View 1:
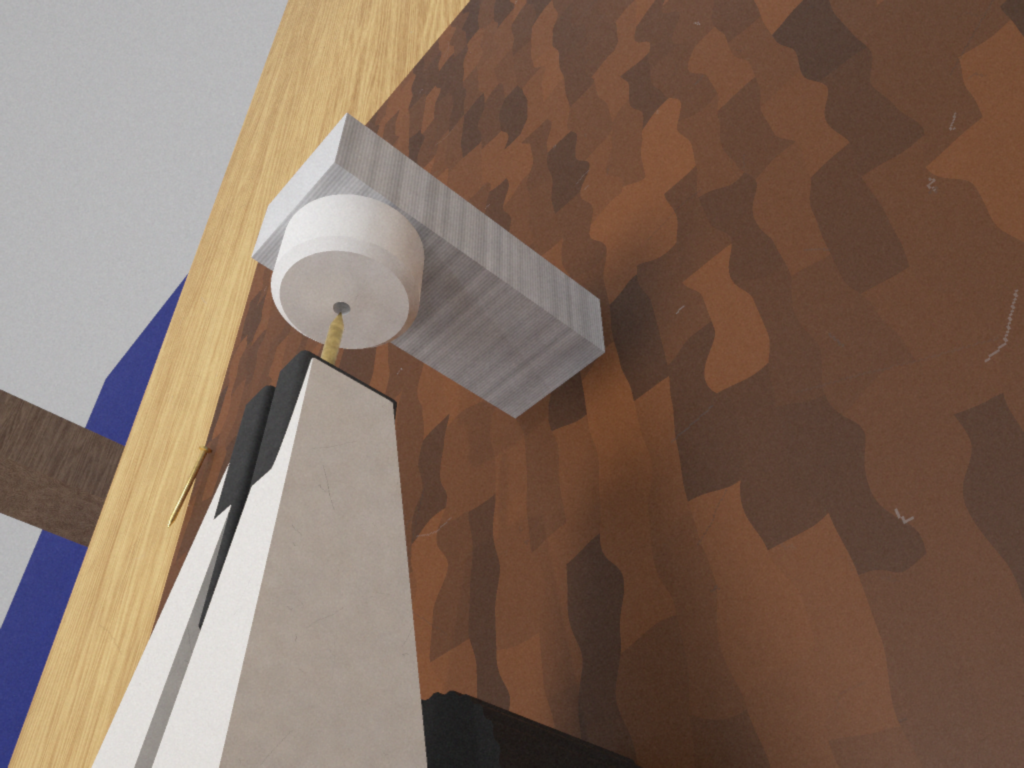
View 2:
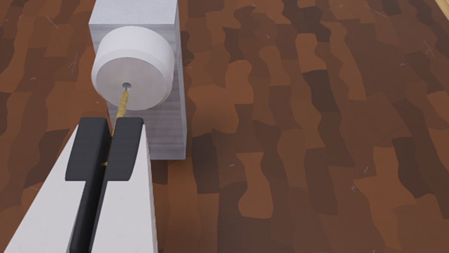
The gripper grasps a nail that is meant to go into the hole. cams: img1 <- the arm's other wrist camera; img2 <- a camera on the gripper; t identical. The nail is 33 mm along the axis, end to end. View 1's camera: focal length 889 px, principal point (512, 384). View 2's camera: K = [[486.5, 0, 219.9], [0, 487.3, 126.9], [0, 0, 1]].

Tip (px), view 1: (340, 313)
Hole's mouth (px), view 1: (341, 308)
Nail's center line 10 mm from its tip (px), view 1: (329, 353)
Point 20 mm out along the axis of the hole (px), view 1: (323, 396)
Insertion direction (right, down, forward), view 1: [0.00, -0.72, 0.70]
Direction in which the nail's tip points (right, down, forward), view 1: [0.03, -0.69, 0.72]
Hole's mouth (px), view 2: (126, 86)
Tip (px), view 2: (126, 88)
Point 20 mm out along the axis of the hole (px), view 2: (116, 134)
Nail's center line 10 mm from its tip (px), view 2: (121, 110)
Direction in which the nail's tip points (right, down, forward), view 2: [0.00, -0.68, 0.73]
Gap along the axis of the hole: 1.2 mm
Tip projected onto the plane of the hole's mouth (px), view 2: (126, 85)
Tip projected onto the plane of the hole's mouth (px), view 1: (341, 308)

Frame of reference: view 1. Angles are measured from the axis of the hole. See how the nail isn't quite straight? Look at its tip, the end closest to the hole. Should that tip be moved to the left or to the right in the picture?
Left

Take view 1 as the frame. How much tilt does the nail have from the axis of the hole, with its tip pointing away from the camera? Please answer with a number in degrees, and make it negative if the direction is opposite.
1
